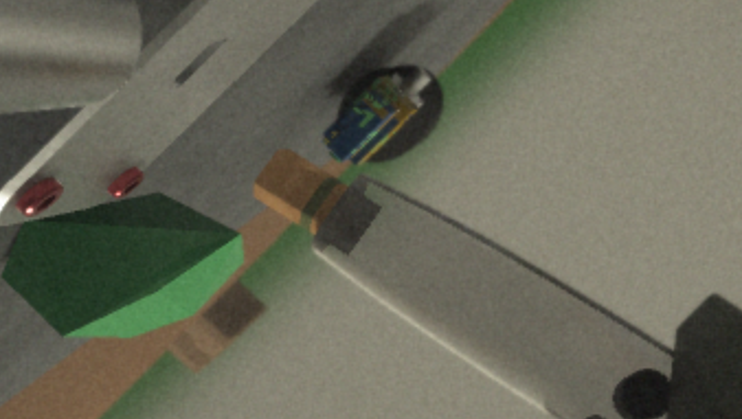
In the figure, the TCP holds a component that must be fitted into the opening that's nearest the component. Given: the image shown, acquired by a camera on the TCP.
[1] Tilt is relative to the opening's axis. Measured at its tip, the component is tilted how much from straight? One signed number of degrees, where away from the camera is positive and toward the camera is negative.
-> +12°

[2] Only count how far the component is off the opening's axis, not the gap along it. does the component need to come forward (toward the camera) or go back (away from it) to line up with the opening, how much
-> forward, 3.9 mm

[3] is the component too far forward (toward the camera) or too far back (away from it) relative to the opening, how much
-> too far back, 3.9 mm

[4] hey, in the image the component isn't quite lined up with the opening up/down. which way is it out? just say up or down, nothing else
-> down

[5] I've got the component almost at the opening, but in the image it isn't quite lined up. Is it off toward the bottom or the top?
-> bottom

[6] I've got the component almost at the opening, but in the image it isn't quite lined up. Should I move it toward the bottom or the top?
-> top

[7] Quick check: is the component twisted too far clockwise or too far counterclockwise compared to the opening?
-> clockwise

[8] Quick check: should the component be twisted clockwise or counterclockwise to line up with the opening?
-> counterclockwise

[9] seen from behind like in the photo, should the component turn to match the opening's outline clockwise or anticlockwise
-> anticlockwise

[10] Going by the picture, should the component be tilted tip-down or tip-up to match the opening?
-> tip-up
